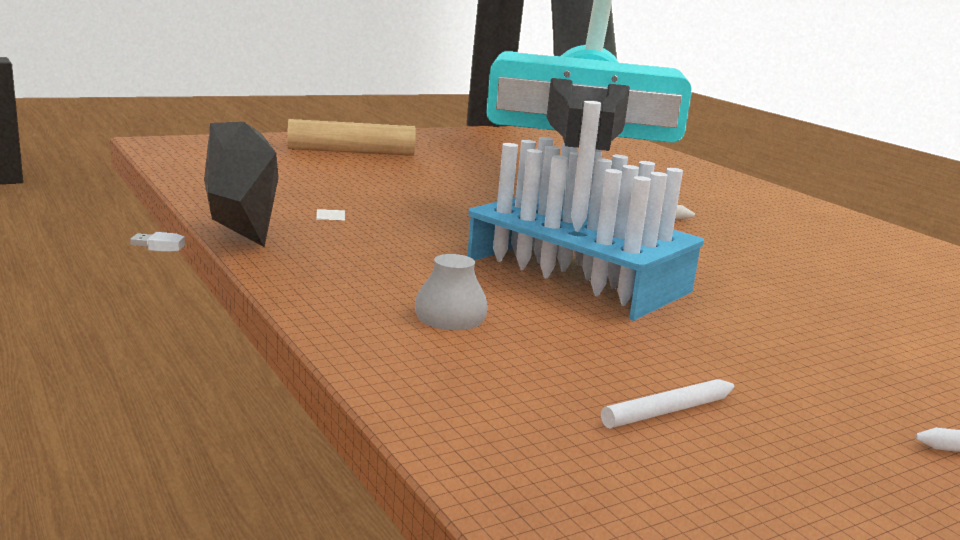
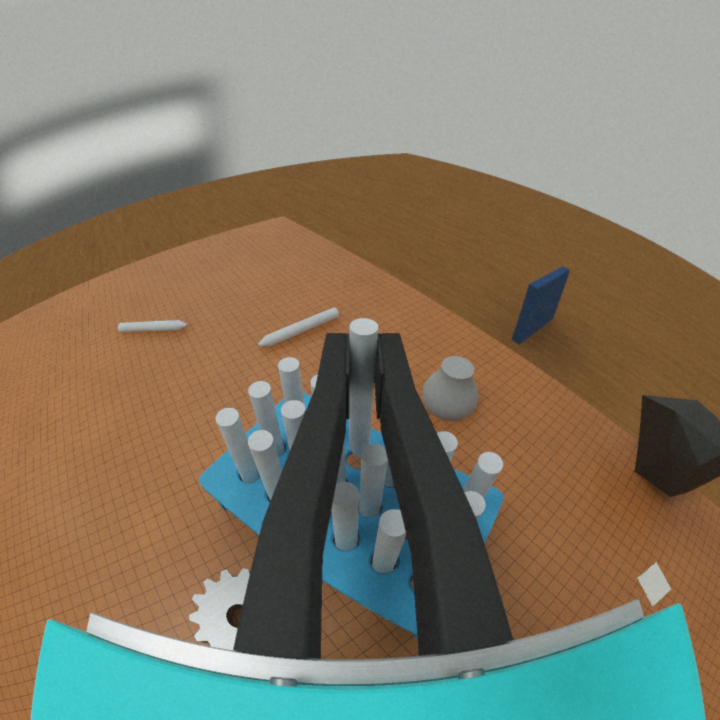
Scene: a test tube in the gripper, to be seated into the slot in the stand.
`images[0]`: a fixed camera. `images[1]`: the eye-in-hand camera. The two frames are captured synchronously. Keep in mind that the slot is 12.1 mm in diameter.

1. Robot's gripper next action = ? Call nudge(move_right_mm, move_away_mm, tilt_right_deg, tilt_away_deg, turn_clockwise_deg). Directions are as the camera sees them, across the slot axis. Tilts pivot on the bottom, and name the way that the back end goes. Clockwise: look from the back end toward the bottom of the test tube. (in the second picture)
nudge(-0.6, -0.4, 0, 0, 0)
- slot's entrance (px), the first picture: (577, 233)
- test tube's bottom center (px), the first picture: (577, 230)
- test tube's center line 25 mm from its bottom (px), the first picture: (581, 192)
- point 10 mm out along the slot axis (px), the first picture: (579, 218)
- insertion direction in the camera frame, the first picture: [-0.09, 0.93, 0.35]
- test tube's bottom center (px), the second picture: (358, 455)
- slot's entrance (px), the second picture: (357, 457)
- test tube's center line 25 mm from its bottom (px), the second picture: (360, 426)
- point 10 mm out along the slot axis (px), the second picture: (358, 447)
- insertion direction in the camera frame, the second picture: [-0.02, 0.76, 0.64]
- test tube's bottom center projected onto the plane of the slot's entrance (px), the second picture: (358, 457)
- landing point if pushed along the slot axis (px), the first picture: (576, 233)
